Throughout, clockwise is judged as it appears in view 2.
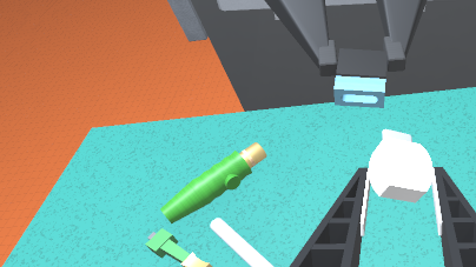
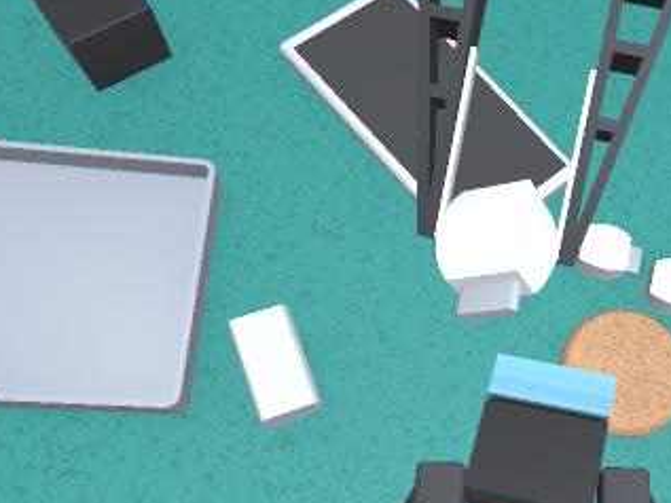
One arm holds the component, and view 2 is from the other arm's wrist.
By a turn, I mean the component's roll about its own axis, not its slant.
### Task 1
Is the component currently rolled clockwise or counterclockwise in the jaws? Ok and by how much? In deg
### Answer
27° counterclockwise
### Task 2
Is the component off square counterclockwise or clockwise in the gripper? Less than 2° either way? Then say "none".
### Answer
Counterclockwise
